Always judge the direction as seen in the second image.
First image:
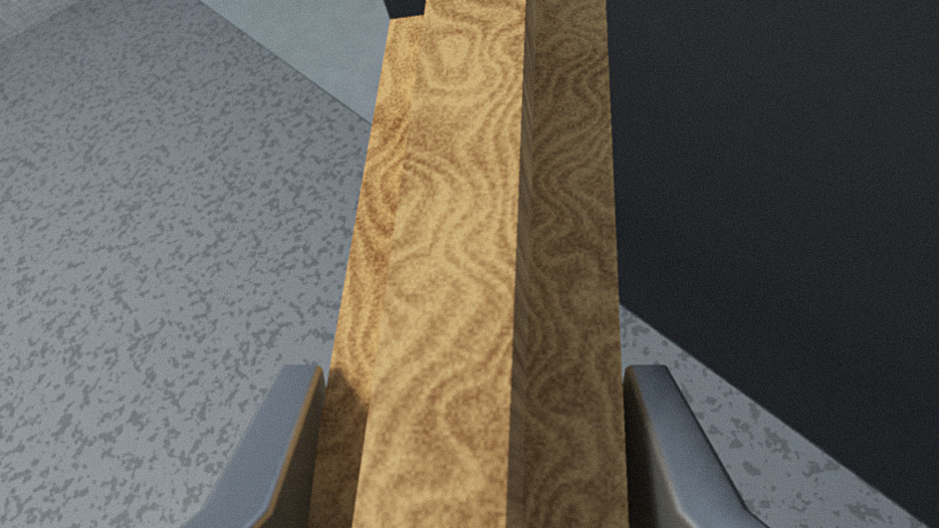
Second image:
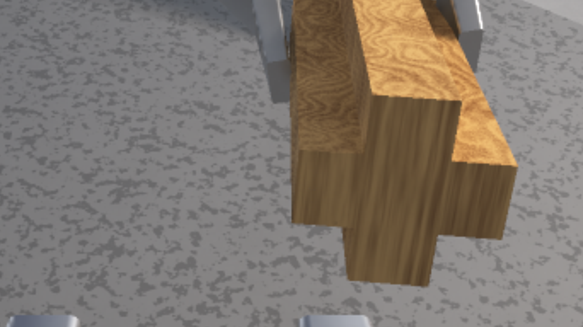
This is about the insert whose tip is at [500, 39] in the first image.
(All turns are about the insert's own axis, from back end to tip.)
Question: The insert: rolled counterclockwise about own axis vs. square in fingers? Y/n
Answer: no
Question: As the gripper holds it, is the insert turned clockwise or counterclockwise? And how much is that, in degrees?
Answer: 12 degrees clockwise
